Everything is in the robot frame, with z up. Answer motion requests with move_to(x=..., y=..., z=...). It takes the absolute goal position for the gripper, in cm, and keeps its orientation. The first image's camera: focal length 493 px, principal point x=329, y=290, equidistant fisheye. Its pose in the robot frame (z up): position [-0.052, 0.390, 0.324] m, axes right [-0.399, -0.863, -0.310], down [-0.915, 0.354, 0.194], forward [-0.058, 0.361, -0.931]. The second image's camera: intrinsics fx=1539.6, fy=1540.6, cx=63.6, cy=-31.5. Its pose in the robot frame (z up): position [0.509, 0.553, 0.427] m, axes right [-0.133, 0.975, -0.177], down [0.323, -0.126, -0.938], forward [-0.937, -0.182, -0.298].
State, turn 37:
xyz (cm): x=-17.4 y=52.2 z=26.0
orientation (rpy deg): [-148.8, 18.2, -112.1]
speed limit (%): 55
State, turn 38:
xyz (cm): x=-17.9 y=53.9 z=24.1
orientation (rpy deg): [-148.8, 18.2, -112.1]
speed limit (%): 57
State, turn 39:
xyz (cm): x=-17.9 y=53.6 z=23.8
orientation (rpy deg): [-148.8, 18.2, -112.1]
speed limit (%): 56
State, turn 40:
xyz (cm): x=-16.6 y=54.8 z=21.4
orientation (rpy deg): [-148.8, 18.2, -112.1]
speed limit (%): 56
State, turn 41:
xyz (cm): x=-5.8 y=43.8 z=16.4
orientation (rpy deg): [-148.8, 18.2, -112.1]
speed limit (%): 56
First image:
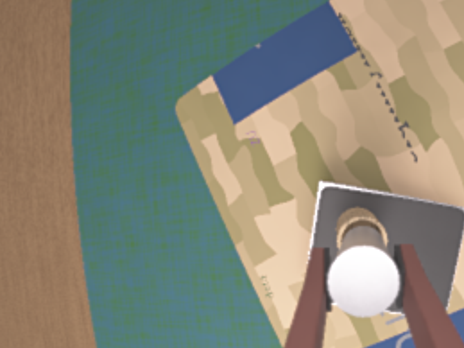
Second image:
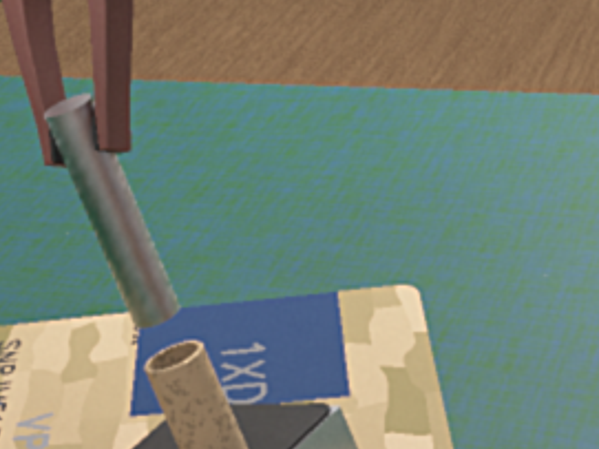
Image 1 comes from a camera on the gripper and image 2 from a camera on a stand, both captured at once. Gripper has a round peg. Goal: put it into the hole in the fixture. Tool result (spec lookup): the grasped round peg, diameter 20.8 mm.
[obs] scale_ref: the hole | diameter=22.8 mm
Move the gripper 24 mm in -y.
move_to(x=-5.8, y=41.4, z=16.4)
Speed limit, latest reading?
56%
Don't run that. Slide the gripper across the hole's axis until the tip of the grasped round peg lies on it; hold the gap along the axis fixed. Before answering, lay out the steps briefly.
Now at x=-5.8 y=43.8 z=16.4
Move by x=0.0 y=-0.1 z=0.0
x: -5.8 + 0.0 = -5.8
y: 43.8 - 0.1 = 43.7
z: 16.4 + 0.0 = 16.4
Answer: move_to(x=-5.8, y=43.7, z=16.4)
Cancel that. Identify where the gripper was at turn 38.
x=-17.9 y=53.9 z=24.1
